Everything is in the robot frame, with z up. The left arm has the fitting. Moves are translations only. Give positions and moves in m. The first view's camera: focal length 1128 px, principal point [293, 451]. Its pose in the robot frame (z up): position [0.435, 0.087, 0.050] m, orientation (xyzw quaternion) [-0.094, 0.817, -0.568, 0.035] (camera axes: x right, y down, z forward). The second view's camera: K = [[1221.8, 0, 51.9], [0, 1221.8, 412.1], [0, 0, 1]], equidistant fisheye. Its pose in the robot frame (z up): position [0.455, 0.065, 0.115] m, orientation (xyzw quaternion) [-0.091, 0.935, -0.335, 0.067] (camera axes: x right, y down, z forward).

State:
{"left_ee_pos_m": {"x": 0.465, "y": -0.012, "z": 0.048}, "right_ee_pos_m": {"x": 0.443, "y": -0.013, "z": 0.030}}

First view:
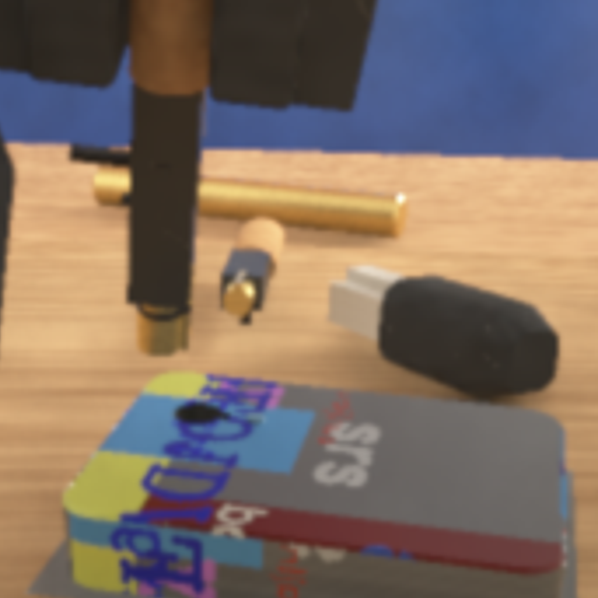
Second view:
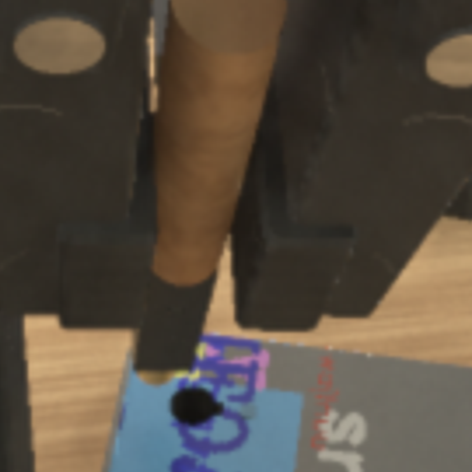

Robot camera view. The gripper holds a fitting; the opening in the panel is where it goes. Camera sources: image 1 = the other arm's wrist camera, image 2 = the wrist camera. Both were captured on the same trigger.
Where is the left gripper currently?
{"x": 0.465, "y": -0.012, "z": 0.048}
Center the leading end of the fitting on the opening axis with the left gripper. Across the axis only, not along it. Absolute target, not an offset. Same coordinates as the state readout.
{"x": 0.461, "y": -0.012, "z": 0.048}
